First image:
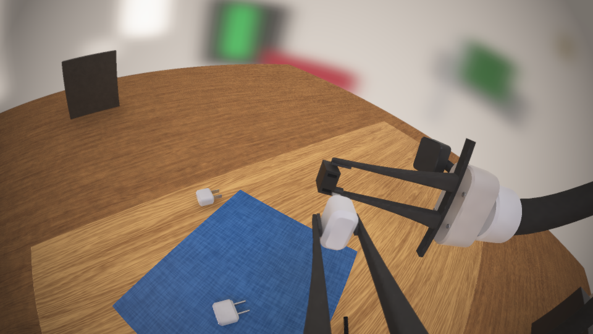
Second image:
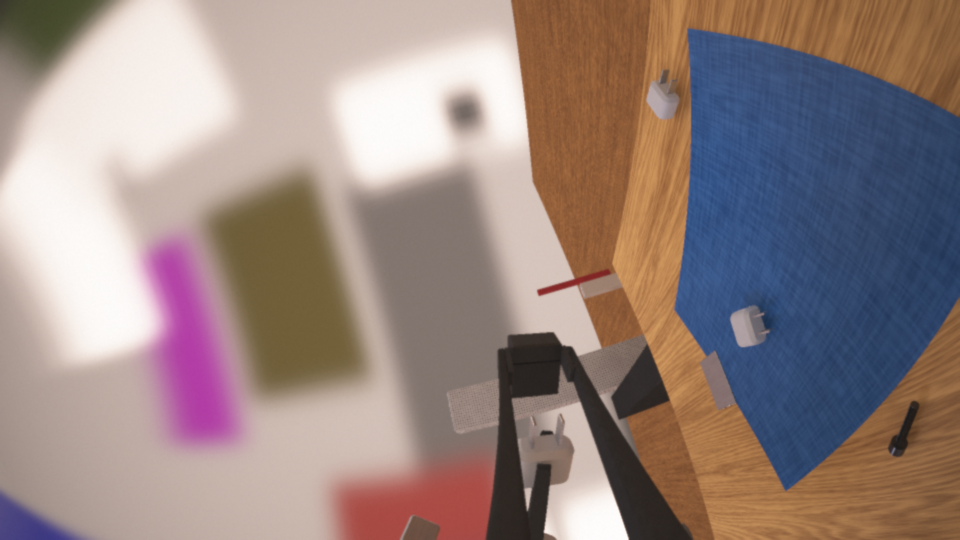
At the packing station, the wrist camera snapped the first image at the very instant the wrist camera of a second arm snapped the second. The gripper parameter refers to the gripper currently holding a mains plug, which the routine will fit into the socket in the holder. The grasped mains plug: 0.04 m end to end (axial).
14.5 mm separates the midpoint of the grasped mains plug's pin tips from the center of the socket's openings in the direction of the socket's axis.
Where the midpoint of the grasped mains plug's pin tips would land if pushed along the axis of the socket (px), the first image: (330, 192)
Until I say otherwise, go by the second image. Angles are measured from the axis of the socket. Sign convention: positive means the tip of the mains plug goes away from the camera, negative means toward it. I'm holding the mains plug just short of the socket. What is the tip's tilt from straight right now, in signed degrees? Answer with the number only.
-3
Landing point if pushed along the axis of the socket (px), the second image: (550, 391)
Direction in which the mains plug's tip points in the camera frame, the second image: [0.00, -0.95, -0.30]
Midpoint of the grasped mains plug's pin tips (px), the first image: (332, 201)
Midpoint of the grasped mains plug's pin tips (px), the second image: (547, 418)
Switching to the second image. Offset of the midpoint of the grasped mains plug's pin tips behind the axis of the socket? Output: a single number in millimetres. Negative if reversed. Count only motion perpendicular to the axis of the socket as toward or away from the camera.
-1.1
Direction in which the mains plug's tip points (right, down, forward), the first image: [0.04, -0.33, 0.94]
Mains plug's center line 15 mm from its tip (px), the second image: (544, 443)
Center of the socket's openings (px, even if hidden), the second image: (531, 389)
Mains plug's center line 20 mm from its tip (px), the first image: (335, 216)
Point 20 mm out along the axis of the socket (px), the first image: (333, 195)
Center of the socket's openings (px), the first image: (329, 183)
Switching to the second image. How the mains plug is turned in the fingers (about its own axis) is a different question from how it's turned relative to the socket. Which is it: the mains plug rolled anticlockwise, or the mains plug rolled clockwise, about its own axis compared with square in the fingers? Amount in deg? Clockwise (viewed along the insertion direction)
17° clockwise
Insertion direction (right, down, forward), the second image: [-0.02, -0.97, -0.25]
